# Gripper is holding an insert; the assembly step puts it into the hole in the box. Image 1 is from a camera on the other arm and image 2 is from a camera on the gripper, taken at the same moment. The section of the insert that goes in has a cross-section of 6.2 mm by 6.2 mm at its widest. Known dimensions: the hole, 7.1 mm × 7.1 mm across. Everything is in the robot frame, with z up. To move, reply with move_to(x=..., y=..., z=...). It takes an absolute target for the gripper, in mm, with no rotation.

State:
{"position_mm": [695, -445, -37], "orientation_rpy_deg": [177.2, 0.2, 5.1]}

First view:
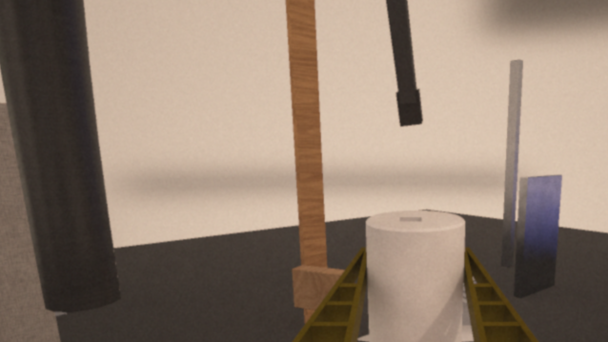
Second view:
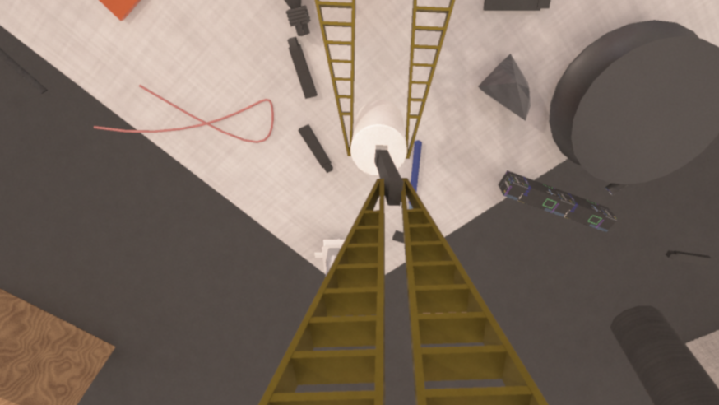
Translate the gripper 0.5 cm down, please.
move_to(x=695, y=-445, z=-42)

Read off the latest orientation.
[177.2, 0.2, 5.1]
